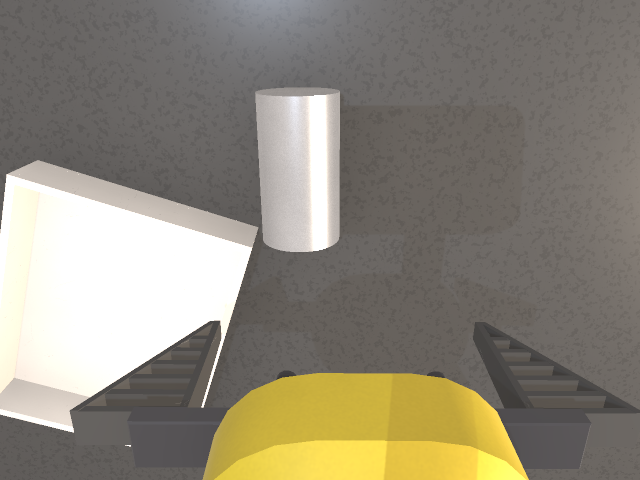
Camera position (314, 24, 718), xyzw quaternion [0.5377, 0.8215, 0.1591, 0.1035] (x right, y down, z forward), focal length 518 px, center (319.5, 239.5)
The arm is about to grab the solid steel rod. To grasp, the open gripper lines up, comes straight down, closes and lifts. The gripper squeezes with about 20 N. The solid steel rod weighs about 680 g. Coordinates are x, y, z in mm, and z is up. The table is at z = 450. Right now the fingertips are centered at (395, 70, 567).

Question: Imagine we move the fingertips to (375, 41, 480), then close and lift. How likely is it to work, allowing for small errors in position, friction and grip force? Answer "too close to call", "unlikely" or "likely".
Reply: too close to call

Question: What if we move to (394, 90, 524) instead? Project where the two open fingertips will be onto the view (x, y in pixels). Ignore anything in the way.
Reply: (284, 287) and (487, 288)

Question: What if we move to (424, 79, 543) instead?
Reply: (227, 362) and (439, 363)

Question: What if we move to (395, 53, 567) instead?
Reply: (171, 311) and (428, 312)

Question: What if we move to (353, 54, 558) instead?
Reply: (220, 191) and (486, 192)
